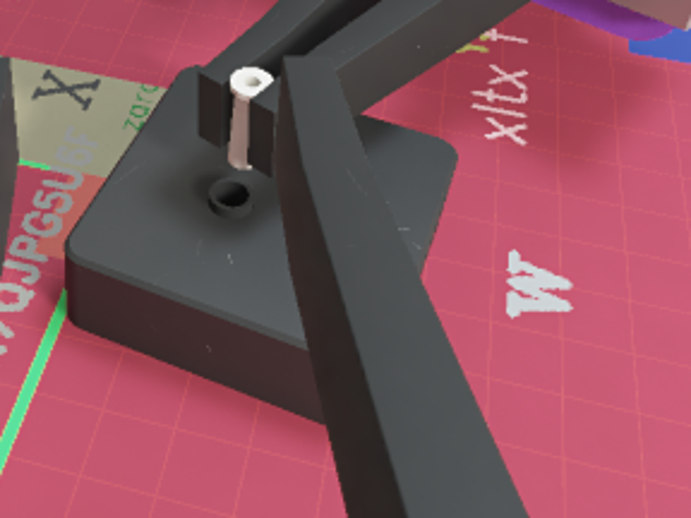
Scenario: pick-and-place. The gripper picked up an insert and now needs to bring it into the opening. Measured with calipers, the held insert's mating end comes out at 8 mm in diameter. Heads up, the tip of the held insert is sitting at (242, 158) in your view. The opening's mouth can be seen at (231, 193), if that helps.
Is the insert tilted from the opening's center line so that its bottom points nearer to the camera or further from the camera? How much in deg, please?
0°

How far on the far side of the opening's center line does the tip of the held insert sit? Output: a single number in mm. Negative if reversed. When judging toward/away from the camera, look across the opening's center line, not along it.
2.3

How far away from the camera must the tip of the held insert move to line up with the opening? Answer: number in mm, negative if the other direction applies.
-2.3

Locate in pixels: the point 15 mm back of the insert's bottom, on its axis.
(247, 117)

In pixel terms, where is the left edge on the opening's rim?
(213, 191)

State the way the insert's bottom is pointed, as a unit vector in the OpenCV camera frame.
[-0.03, 0.75, 0.66]

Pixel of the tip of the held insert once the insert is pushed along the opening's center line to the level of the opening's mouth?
(239, 188)

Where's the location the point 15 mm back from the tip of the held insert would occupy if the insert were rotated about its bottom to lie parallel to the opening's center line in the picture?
(247, 117)

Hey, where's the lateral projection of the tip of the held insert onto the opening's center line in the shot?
(234, 164)
